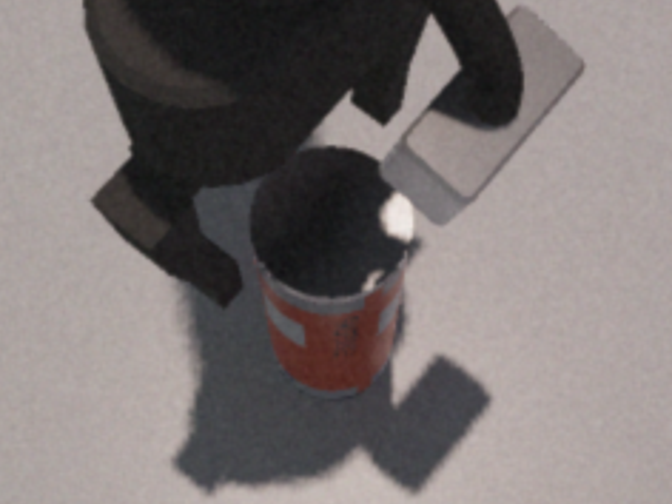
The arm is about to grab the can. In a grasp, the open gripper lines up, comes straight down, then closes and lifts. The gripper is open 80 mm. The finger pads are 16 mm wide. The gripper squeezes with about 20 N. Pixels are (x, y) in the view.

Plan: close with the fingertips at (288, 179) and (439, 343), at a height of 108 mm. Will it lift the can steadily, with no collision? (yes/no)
yes
